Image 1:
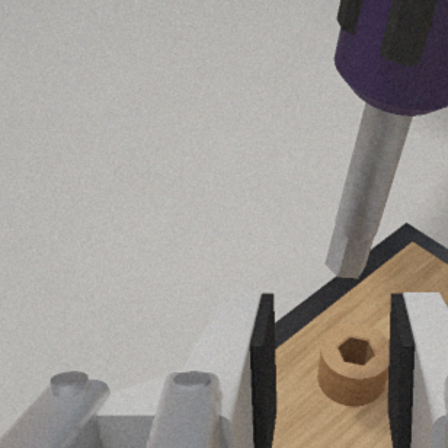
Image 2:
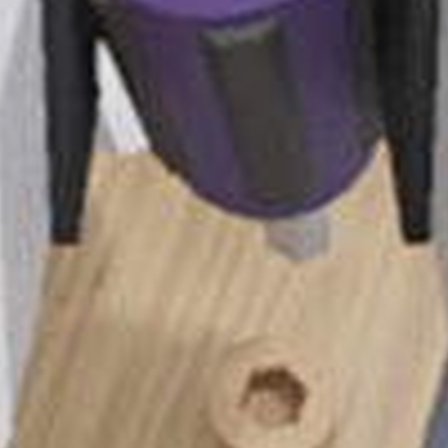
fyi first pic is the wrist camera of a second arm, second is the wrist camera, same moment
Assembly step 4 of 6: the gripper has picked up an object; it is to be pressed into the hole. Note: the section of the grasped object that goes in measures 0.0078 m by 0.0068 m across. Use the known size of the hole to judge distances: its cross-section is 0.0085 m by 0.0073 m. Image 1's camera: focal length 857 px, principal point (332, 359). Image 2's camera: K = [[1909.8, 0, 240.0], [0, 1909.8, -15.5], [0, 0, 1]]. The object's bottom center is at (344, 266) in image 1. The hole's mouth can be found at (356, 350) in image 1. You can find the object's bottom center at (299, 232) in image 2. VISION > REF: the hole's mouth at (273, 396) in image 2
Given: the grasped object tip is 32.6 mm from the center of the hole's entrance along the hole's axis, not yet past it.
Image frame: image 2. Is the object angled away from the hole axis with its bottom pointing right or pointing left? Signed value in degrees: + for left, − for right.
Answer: -4.2

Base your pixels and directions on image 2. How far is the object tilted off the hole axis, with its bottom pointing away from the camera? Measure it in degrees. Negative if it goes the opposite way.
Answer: 5.7

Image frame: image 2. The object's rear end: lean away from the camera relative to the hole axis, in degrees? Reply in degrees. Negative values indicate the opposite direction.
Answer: -5.7

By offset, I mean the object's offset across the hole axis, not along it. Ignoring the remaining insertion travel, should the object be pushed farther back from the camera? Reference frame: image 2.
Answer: No.

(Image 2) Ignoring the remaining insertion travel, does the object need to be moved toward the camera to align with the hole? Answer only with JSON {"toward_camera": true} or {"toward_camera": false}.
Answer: {"toward_camera": true}

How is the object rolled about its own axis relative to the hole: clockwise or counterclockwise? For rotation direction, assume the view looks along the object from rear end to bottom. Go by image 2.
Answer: Counterclockwise

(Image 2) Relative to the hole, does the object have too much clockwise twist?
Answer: No.
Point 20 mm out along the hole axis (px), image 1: (367, 288)
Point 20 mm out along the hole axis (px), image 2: (273, 345)
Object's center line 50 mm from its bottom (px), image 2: (262, 74)
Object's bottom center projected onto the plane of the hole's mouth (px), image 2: (297, 328)
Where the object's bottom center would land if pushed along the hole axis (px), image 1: (329, 372)
